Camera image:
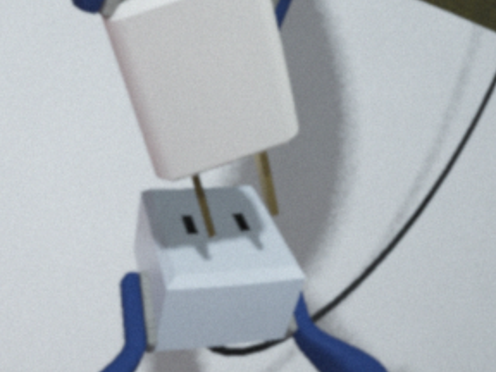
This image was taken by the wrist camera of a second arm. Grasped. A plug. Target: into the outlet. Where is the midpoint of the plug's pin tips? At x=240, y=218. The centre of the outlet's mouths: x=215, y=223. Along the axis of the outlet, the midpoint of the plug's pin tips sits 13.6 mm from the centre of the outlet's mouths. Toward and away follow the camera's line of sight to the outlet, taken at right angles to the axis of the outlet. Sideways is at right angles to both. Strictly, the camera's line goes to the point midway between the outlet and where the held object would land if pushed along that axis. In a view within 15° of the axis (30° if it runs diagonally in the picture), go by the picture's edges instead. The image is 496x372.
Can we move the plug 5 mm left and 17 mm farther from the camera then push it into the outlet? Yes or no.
No. Swing the plug's tail end 20° right and 9° farther from the camera, pivoting on its tip. Twist it 3° counterclockwise, as seen from its tail end. Then make that move, and guide it straight in.
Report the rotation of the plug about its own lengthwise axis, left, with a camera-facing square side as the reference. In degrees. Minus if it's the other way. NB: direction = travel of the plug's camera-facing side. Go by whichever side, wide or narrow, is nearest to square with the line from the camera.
-6
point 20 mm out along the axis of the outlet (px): x=229, y=148
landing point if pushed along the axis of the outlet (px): x=228, y=270
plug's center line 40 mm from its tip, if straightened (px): x=275, y=18
